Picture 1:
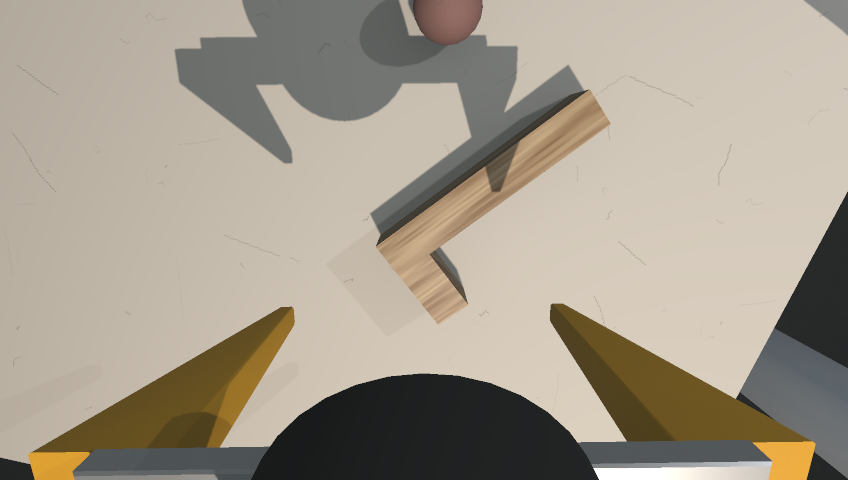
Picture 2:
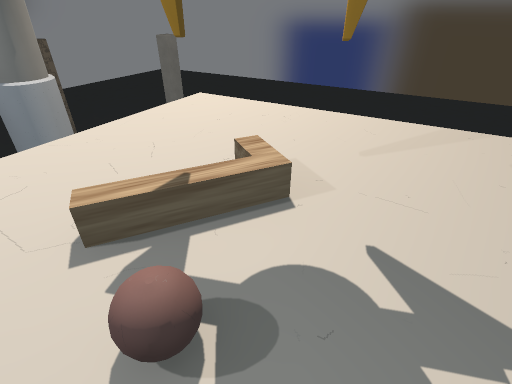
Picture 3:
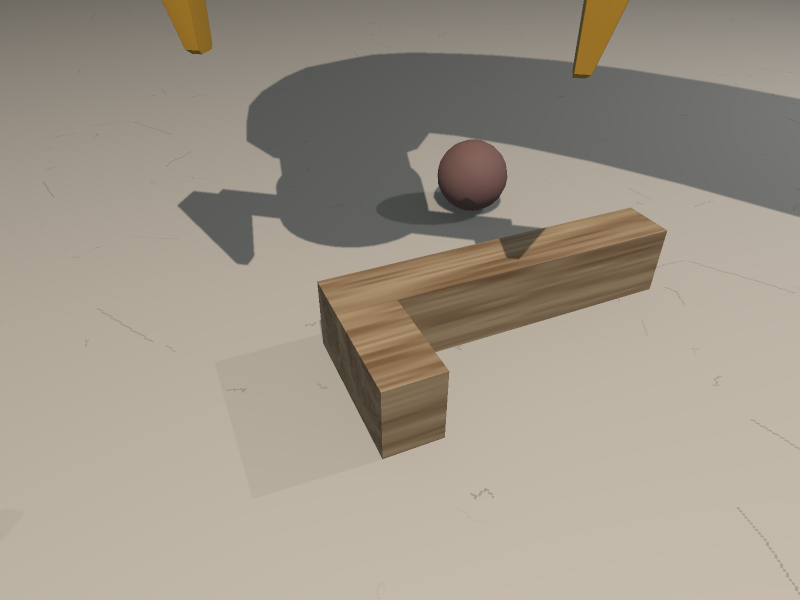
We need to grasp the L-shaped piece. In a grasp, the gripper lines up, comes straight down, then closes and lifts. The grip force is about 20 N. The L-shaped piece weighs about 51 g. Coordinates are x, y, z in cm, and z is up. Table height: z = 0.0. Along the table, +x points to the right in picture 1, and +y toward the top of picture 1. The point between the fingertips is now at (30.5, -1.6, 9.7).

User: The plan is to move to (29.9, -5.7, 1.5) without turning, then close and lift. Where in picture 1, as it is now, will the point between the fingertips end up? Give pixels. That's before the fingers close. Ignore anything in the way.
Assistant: (410, 320)

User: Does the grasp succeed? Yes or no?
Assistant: No
